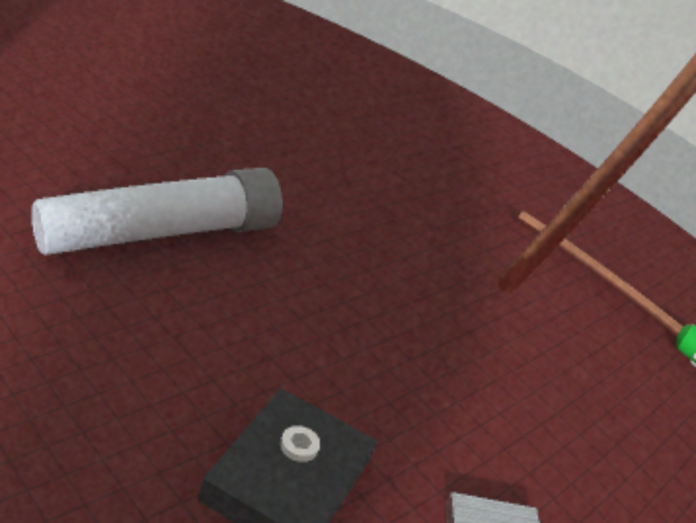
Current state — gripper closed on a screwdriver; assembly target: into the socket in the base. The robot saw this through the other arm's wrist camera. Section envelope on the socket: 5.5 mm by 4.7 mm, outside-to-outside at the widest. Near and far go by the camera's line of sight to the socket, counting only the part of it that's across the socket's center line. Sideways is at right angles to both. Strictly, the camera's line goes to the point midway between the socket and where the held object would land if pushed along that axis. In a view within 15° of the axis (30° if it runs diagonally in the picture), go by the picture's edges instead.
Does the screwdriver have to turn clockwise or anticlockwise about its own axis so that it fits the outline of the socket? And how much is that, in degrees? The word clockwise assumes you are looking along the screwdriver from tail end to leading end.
Unclear from this view: probably between 17 degrees clockwise and 15 degrees anticlockwise. A closer look or another angle would help.
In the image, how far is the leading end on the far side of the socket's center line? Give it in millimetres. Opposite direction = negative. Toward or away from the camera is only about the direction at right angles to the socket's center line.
32.2
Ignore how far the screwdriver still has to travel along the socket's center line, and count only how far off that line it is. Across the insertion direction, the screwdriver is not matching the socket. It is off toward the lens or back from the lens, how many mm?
Back from the lens, 32.2 mm.
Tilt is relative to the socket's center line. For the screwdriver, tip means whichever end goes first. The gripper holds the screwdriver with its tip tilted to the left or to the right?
The tip is tilted to the left.
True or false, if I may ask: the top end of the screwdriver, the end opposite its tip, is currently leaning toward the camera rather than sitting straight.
True
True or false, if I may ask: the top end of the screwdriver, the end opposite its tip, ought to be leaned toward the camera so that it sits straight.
False
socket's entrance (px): (301, 440)
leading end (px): (503, 286)
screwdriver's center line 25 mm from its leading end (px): (572, 213)
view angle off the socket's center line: 44 degrees
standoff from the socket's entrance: 40.3 mm
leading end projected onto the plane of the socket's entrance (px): (446, 409)
